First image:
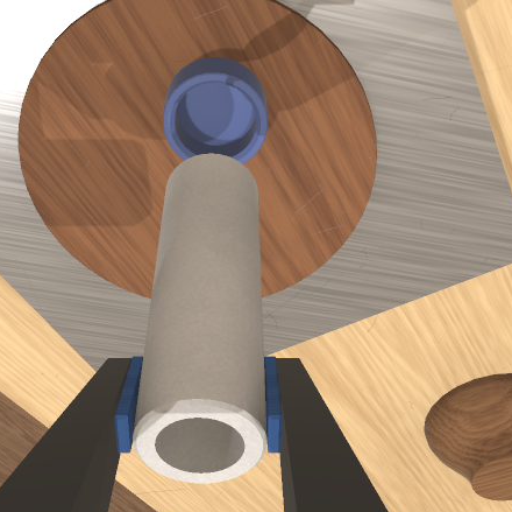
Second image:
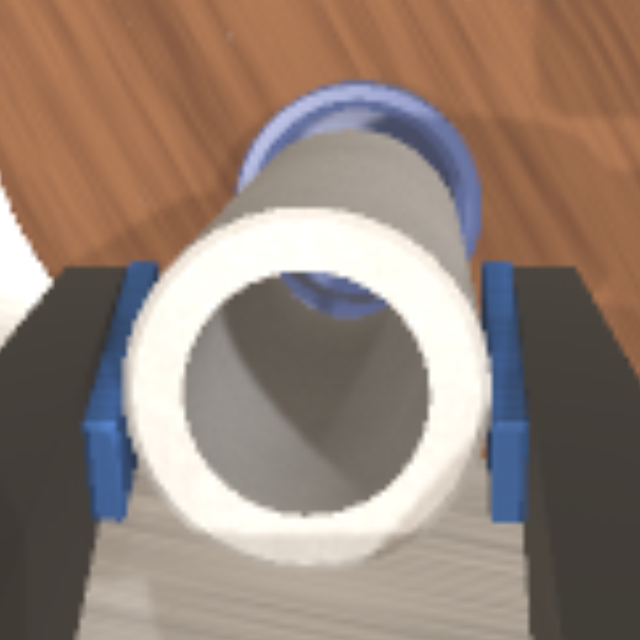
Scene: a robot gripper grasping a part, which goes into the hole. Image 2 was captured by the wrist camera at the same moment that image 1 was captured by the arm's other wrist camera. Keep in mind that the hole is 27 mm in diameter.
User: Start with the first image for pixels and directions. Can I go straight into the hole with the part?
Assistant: Yes. It's lined up and straight, so slide it straight in.
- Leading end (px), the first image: (212, 195)
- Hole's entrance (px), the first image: (215, 125)
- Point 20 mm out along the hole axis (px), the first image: (213, 156)
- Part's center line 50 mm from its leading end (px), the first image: (206, 311)
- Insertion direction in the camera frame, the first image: [0.00, -0.71, 0.71]
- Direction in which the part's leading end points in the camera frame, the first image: [0.00, -0.70, 0.71]
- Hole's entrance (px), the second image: (358, 208)
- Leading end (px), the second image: (348, 242)
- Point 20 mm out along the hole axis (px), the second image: (354, 223)
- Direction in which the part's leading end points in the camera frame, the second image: [0.00, -0.12, 0.99]
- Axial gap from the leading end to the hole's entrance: 41.5 mm
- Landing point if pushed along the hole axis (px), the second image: (356, 207)
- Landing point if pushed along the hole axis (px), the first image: (215, 125)
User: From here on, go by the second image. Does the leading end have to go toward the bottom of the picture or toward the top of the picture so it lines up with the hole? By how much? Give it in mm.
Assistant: Down, 0.1 mm
